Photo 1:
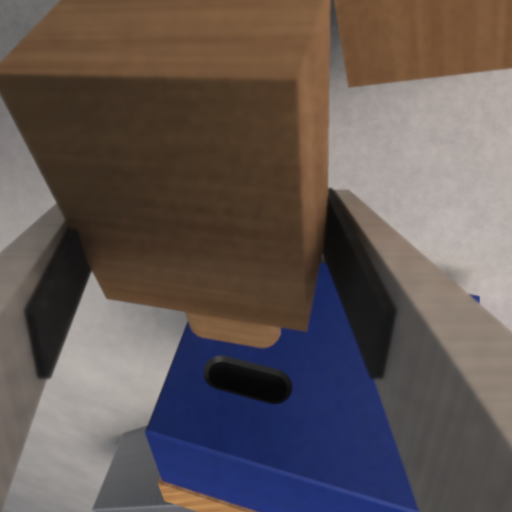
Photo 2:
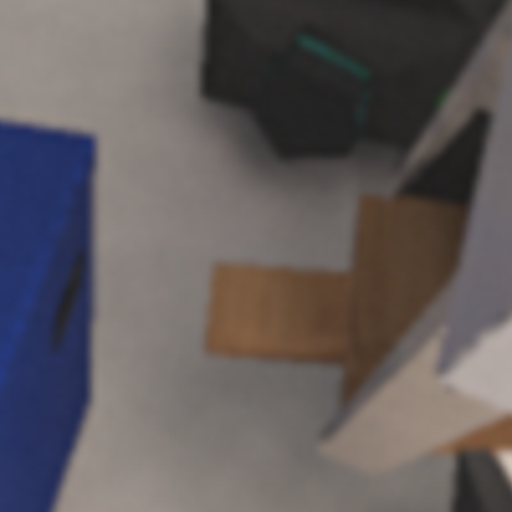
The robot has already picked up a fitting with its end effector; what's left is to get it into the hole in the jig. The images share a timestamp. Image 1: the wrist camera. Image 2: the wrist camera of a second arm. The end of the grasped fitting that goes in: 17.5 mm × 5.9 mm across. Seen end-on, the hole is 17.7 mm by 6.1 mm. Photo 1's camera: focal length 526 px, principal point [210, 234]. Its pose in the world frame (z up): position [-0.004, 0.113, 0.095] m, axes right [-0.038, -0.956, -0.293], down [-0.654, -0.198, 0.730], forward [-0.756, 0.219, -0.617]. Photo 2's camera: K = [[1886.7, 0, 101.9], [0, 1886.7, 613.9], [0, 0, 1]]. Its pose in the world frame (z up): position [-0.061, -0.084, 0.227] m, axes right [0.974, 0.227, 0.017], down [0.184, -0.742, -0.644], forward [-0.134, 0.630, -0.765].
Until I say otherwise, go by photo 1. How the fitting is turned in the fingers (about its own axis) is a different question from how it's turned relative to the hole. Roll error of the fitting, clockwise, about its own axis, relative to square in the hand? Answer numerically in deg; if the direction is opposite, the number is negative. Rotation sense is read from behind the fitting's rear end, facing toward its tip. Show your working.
Across its tip, its midline runs from [193, 322] to [277, 336]
Square in the fingers, that would run from [191, 333] to [278, 326]
So it's rolled about 16° clockwise
Final answer: 16
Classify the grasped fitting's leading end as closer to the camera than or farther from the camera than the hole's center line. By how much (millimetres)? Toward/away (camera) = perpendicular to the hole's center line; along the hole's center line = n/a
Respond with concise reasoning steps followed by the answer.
Photo 1: tip at [234, 329], hole at [247, 379]
Photo 2: tip at [208, 308], hole at [68, 299]
Let g be the gap along the axis, d the offset away from photo 1's camera, and s the offset to the right in photo 1
s ≈ -2.7 mm
In photo 1 it looks 8.9 mm out along the axis: 0.43 g + 0.9 d + 0.02 s = 8.9
In photo 2 it looks 20.4 mm out along the axis: 0.98 g + 0.15 d - 0.1 s = 20.4
Solving: g = 20.5 mm, d = 0.1 mm
Final answer: 0.1 mm farther
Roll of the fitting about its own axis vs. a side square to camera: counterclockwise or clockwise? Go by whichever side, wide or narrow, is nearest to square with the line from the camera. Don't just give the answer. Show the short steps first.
Across its tip, its midline runs from [193, 322] to [277, 336]
Square to the camera, that would run from [192, 339] to [276, 320]
So it's rolled about 26° clockwise
Final answer: Clockwise
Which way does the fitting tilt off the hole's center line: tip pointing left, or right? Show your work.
Tip at [234, 329]
50 mm back along its center line: [183, 107]
If it were straight, that would be at [233, 109]
The difference has a component of 50.0 px left
At about 8.41 px/mm, that's 50.0 / 8.41 = 5.9 mm
Its rear end leans asin(5.9 / 50) = 7° that way, so its tip points right
Final answer: Right
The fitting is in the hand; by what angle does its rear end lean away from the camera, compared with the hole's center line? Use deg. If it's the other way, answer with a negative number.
1
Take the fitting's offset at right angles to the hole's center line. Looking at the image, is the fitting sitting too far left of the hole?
Yes
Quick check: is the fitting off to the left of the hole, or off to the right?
It's off to the left.
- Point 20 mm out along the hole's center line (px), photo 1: [248, 332]
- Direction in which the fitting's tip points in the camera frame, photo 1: [0.15, 0.66, 0.73]
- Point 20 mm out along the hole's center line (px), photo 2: [202, 321]
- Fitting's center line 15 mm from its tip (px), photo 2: [311, 315]
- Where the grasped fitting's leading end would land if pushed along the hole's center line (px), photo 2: [73, 285]
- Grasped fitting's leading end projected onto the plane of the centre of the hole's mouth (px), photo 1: [234, 377]
